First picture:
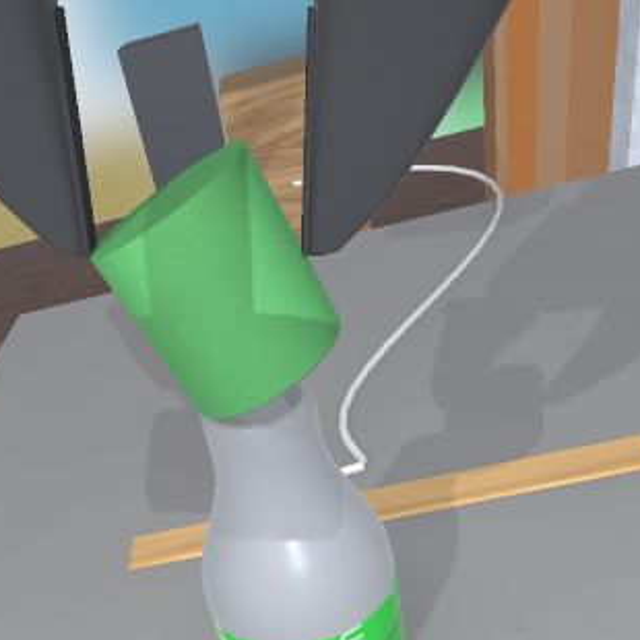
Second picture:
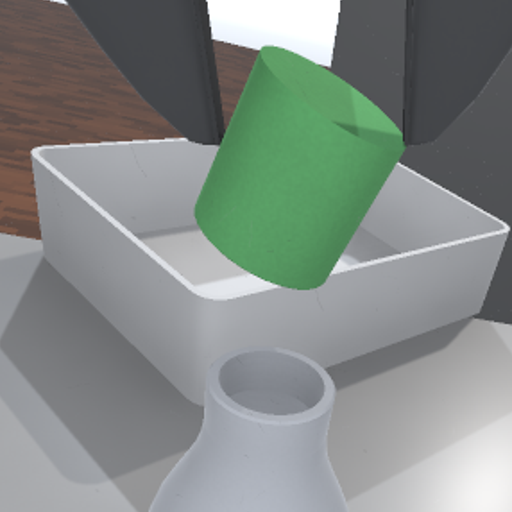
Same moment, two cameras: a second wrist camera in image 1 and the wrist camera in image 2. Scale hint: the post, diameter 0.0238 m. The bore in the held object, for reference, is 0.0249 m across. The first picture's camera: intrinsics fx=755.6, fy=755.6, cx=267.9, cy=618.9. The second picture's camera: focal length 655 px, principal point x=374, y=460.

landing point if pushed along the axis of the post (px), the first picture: x=287, y=449
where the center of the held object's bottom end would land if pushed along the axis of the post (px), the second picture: x=255, y=314
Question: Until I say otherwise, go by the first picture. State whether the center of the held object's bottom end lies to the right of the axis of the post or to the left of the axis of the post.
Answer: right
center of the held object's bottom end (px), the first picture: x=268, y=366
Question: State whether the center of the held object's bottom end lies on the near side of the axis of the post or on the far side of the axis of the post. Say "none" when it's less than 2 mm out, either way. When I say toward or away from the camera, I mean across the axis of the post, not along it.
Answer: near side
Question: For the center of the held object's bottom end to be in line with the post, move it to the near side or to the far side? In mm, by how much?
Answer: far side, 22.5 mm
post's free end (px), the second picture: x=272, y=381
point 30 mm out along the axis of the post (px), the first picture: x=218, y=247
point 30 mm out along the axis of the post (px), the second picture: x=294, y=225
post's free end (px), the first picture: x=256, y=401
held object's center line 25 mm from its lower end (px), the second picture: x=325, y=121
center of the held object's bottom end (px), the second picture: x=263, y=242
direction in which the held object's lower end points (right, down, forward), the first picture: [0.52, 0.64, 0.57]
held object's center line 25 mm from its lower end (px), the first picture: x=181, y=226
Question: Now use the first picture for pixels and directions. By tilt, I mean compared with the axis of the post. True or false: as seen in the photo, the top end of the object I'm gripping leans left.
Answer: True
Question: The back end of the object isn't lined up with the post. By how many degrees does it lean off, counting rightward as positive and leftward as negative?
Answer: -19°
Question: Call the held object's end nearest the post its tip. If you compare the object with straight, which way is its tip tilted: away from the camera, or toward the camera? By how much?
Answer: Toward the camera, 2 degrees
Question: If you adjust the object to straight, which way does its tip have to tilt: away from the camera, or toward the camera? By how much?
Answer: Away from the camera, 2 degrees
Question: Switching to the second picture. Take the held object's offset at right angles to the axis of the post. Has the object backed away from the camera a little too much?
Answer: Yes
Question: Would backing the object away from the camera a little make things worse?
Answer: Yes
